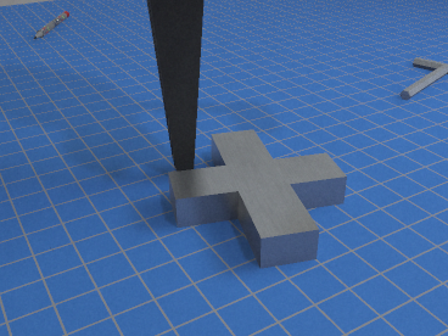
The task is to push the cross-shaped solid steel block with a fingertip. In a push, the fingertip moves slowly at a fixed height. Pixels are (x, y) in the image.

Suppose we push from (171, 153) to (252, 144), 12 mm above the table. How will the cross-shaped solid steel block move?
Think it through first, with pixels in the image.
In the image, it goes mostly right.
The center of mass is at (256, 188). Projected to the push's height, it's at (256, 182).
The push's line passes above the center of mass.
Pushing right, above the center of mass, turns it clockwise.
Answer: It slides, and turns clockwise by about 25° (seen from above).
